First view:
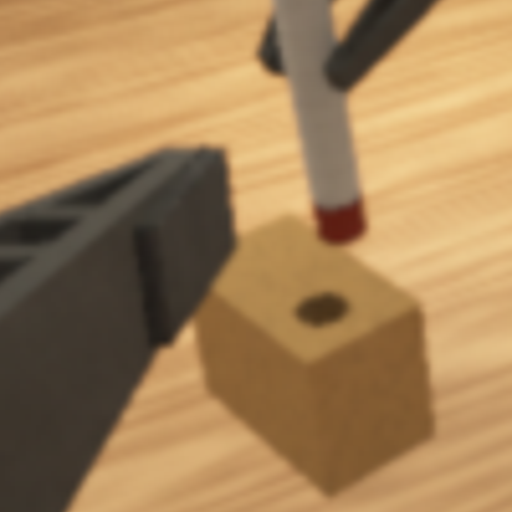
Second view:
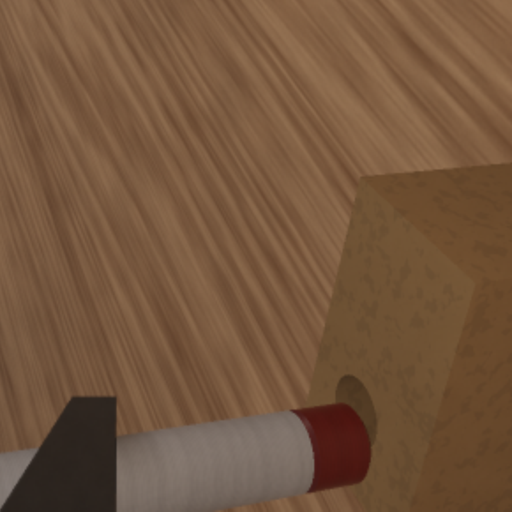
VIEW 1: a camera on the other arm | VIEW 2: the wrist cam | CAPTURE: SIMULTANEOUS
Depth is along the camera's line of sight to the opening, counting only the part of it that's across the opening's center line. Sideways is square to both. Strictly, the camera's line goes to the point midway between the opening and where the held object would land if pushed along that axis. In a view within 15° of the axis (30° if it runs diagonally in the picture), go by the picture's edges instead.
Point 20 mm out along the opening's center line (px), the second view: x=241, y=436
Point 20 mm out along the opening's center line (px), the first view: x=309, y=224
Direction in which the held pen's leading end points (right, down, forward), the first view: [0.05, 0.85, 0.53]
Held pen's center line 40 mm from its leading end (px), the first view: x=311, y=52
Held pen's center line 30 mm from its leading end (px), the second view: x=156, y=475
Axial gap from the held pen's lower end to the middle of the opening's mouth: 9.3 mm
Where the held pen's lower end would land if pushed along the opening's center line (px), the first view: x=348, y=272
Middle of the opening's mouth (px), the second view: x=355, y=412
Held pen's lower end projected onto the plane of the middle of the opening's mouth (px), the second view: x=407, y=429
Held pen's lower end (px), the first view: x=343, y=234
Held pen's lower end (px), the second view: x=353, y=441
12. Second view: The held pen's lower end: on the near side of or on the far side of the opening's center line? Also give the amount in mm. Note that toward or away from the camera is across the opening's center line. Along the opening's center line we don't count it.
Near side, 12.2 mm
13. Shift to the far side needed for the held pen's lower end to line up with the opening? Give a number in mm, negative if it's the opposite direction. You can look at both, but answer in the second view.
12.2
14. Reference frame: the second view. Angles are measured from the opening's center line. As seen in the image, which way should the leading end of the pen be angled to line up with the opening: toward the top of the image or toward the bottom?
top
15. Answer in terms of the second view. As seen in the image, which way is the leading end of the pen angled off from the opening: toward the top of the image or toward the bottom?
bottom
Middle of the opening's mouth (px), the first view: x=322, y=309
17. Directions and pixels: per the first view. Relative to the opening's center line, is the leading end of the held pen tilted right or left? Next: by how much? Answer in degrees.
Right, 2°
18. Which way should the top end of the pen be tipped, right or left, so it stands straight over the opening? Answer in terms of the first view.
It should be tipped right.
